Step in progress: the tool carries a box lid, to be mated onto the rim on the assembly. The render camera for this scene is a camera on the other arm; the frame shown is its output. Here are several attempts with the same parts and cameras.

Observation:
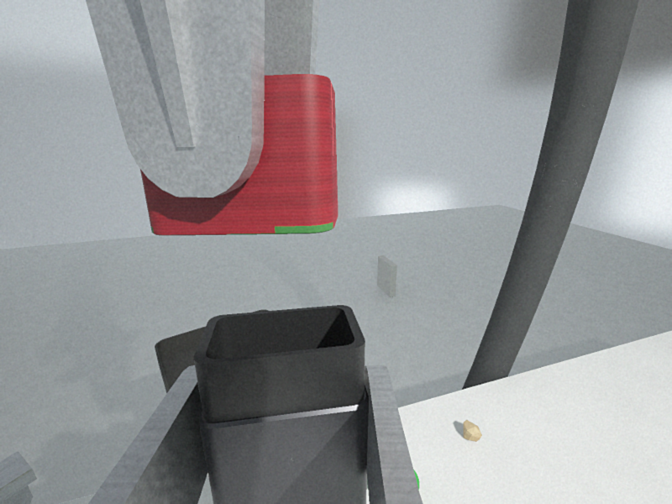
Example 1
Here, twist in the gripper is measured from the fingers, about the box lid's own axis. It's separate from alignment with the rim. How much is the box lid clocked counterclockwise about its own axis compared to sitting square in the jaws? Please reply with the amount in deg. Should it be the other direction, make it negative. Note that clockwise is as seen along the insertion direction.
7.8

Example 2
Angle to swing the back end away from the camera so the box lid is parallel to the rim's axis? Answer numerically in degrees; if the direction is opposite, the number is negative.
-2.5

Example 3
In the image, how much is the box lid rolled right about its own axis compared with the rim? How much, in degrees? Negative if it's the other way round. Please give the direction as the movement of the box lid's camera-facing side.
-12.5

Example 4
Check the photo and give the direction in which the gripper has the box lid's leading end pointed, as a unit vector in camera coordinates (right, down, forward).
[0.03, 0.96, 0.28]

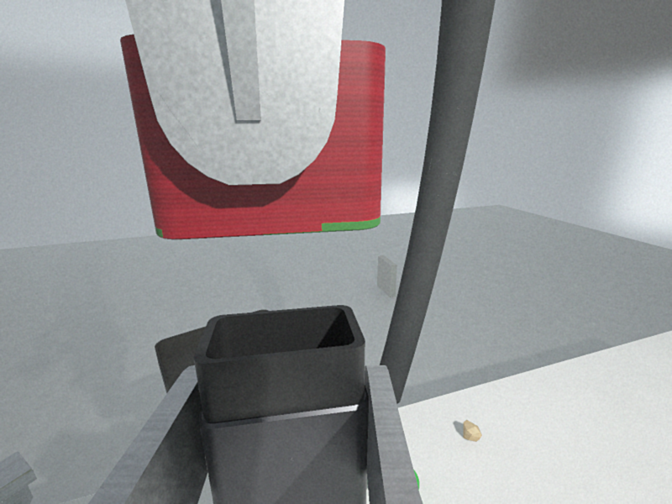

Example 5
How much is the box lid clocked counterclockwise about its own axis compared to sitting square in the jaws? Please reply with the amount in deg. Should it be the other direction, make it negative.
0.0

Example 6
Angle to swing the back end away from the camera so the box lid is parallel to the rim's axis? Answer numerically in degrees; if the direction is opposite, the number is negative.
0.0

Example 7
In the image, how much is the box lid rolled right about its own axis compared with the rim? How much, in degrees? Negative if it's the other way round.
0.0

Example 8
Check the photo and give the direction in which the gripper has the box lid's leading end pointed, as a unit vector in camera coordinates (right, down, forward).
[0.01, 0.95, 0.32]

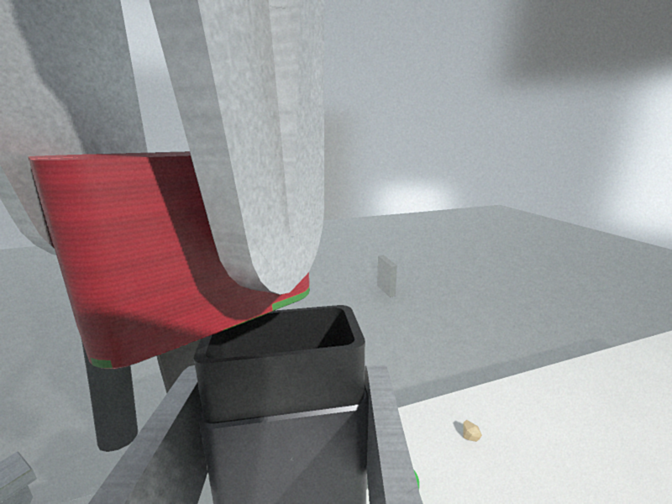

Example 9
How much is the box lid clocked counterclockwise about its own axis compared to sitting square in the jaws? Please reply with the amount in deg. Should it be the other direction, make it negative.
-27.4

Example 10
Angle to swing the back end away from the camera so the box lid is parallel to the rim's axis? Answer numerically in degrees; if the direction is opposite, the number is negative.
0.0

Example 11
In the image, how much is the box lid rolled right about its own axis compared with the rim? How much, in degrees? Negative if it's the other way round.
33.4

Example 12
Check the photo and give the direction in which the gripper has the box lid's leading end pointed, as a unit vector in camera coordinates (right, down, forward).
[0.01, 0.95, 0.32]

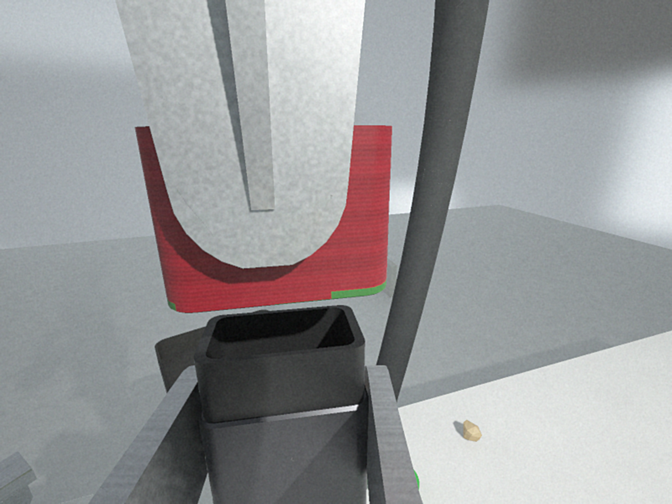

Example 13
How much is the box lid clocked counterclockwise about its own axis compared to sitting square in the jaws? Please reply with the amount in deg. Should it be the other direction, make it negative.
0.8

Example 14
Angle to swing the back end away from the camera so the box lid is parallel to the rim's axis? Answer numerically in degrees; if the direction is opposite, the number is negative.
0.0

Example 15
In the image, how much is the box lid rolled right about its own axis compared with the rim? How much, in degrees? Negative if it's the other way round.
2.2

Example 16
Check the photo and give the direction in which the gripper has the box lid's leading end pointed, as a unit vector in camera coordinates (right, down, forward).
[0.01, 0.95, 0.32]
